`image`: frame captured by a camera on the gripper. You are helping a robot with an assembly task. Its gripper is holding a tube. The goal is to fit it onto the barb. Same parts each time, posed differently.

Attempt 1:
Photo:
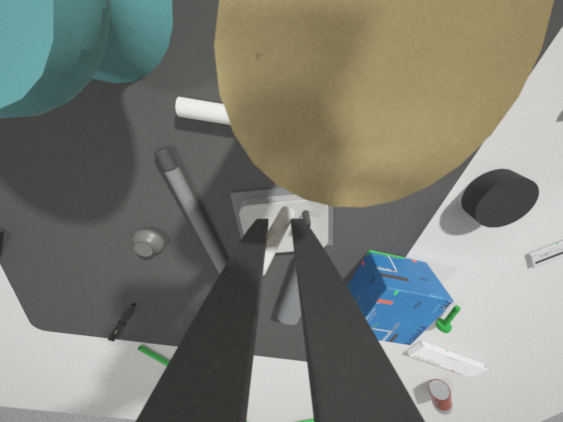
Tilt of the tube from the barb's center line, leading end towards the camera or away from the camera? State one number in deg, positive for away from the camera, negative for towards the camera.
-5

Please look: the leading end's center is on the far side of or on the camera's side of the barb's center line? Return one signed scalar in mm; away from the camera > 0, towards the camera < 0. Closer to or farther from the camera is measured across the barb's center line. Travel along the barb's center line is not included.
-19.5

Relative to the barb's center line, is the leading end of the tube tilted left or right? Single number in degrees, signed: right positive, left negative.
22
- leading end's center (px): [287, 212]
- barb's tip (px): [307, 225]
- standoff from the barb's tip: 10.4 mm

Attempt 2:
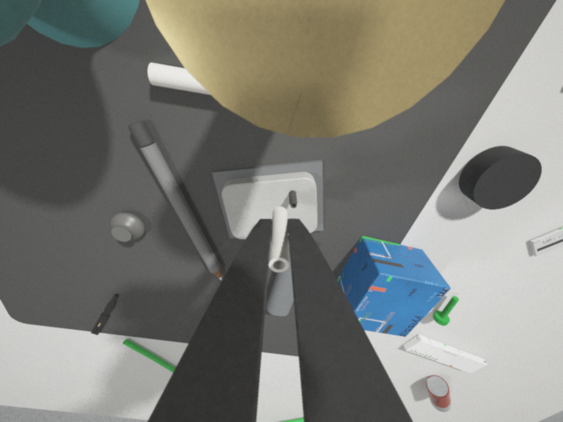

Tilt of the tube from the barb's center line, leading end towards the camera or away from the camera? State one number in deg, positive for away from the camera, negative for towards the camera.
1

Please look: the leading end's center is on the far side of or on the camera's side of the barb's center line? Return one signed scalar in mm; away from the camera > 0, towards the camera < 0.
0.3

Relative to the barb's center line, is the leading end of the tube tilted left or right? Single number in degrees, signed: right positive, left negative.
1
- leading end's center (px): [279, 212]
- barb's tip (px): [293, 205]
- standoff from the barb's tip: 7.4 mm

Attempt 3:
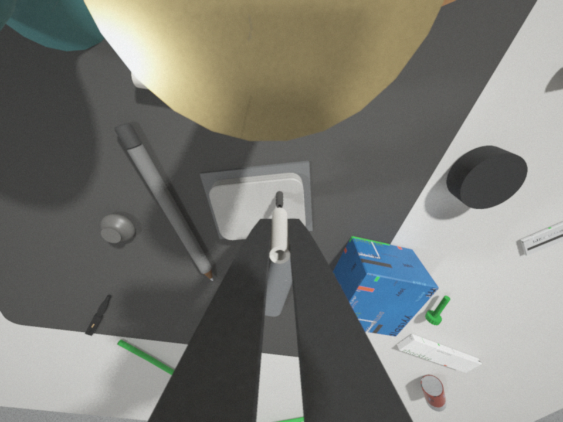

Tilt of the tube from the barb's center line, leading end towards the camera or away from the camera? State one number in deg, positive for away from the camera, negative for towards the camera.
9

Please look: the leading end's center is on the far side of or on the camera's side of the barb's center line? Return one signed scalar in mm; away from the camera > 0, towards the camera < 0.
1.2

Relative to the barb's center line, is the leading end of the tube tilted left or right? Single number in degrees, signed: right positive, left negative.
0
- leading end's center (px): [279, 214]
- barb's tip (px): [279, 206]
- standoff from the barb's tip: 7.8 mm

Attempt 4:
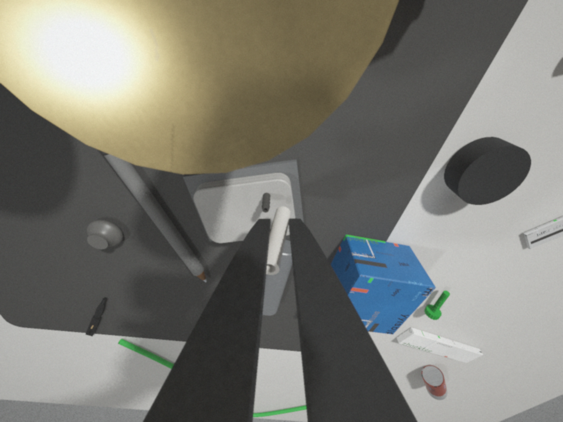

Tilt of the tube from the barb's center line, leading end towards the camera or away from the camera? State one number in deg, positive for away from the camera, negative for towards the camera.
-1

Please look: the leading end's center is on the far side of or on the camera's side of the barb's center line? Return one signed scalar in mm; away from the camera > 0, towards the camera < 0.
0.9

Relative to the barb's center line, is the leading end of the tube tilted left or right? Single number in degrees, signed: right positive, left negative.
9
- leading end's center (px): [283, 212]
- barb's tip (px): [265, 209]
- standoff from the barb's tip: 0.8 mm

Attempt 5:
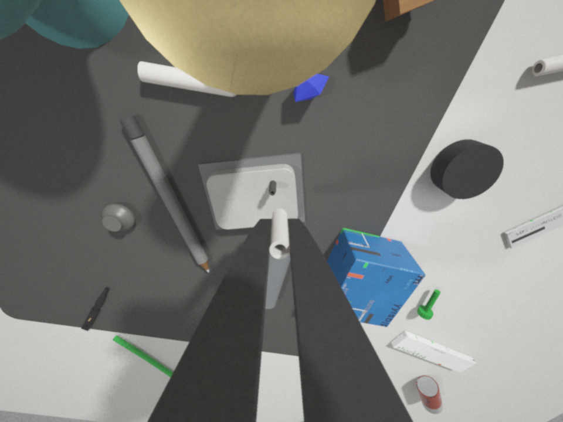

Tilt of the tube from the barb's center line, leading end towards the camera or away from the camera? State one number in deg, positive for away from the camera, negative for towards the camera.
10

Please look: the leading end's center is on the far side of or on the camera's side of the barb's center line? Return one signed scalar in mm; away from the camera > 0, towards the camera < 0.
5.1
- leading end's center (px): [279, 215]
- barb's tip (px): [272, 193]
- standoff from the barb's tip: 20.9 mm

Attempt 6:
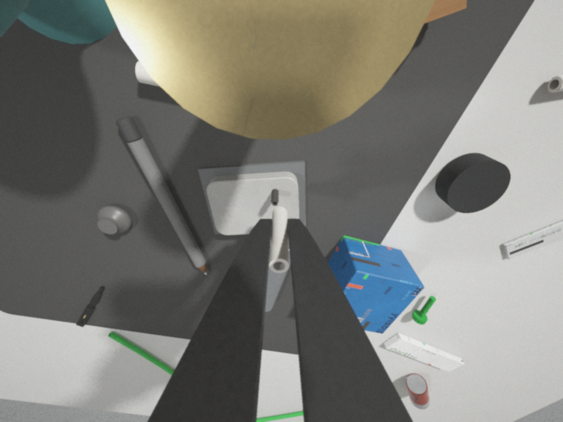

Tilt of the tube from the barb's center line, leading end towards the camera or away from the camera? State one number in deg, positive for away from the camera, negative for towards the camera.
0

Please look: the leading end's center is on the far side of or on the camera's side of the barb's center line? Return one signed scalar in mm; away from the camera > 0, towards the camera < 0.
-1.4

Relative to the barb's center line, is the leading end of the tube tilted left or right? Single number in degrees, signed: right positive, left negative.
0
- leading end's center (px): [279, 212]
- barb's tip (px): [274, 203]
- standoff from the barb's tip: 13.5 mm

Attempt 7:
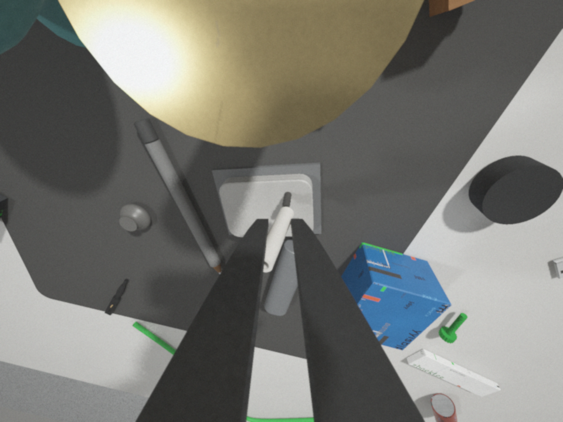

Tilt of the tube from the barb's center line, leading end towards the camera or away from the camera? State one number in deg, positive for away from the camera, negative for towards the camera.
-2

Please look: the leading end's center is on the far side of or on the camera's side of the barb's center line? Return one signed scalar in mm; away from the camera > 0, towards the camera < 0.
-0.6

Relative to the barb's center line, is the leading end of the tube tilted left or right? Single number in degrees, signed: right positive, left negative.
9
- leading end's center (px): [286, 212]
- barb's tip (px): [285, 207]
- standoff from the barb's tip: 6.8 mm

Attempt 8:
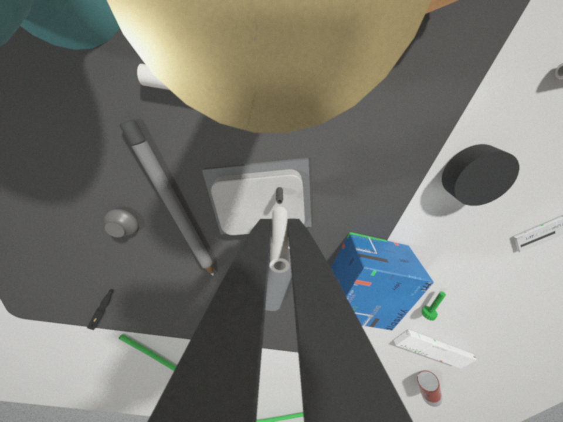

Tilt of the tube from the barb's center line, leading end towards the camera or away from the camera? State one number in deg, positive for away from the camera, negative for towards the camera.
0

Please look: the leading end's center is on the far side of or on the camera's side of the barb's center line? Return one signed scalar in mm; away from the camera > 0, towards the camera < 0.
0.0

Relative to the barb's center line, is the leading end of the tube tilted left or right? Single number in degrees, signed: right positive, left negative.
0
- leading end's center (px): [279, 212]
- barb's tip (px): [279, 201]
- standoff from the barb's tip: 13.7 mm
